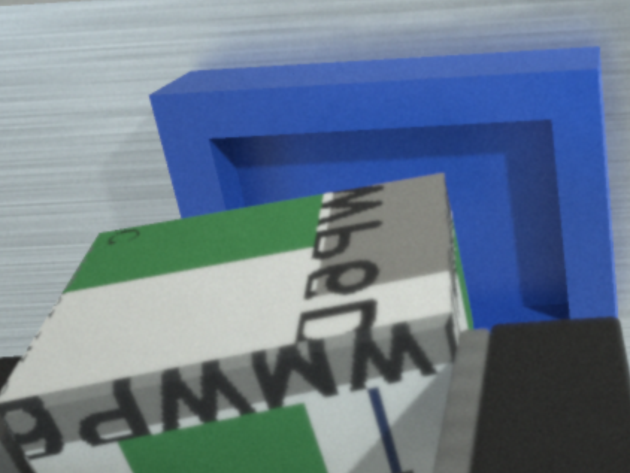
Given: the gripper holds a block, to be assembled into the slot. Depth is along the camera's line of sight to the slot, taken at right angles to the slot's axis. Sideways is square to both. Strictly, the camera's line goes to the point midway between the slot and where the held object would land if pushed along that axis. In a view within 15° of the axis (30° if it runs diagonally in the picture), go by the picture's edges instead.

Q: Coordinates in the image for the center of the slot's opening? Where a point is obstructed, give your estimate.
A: [396, 234]
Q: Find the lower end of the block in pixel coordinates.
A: [302, 276]
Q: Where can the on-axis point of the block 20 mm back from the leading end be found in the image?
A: [266, 448]
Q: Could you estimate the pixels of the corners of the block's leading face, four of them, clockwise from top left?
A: [111, 233], [437, 176], [465, 313], [172, 372]
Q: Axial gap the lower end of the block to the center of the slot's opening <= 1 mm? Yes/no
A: no
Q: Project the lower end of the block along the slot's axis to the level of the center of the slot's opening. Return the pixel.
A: [346, 213]
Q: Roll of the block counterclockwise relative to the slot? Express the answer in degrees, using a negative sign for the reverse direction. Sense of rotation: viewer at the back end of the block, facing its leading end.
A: 1
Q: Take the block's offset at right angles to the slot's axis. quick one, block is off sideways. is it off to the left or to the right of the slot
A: to the left
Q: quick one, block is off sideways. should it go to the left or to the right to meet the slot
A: to the right
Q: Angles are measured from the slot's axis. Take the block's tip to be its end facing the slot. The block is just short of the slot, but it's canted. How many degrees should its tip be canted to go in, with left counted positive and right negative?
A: -15°
